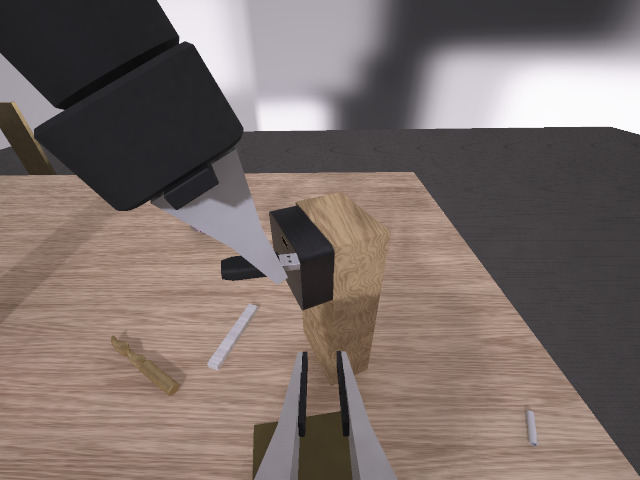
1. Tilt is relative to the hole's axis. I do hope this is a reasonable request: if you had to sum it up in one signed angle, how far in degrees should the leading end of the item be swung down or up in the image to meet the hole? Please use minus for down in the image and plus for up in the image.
+9.2°

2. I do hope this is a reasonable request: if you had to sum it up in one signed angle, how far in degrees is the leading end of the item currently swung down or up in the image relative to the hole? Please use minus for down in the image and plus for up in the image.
-9.2°

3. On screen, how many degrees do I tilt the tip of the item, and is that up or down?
9.2°, up

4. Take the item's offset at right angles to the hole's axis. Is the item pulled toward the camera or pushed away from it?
pulled

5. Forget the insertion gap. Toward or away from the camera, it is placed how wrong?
Too much toward the camera

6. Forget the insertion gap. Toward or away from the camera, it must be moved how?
Away from the camera

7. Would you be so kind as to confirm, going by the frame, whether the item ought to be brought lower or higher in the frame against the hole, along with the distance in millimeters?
Higher, 14.6 mm
